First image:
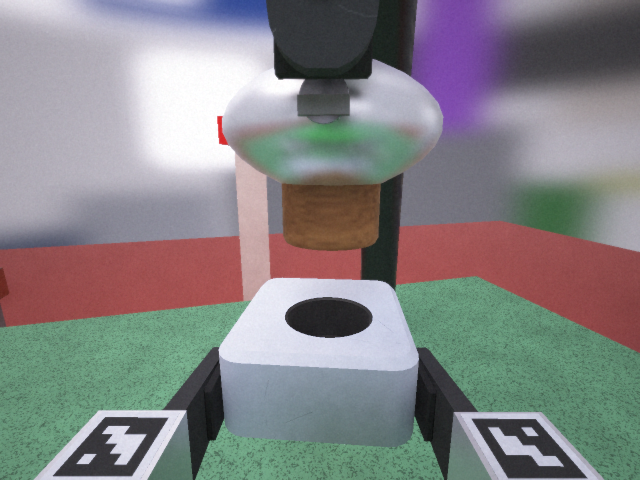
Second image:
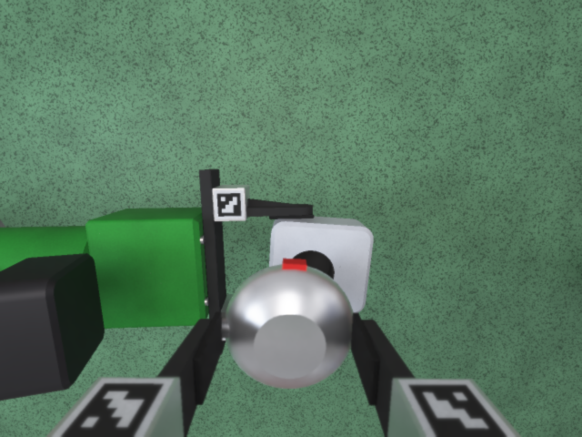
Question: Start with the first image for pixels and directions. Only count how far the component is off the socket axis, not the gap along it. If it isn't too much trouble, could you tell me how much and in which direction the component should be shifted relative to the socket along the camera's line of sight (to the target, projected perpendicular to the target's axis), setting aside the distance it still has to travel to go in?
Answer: 11.2 mm away from the camera

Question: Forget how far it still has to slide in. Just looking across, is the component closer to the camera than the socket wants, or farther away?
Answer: closer
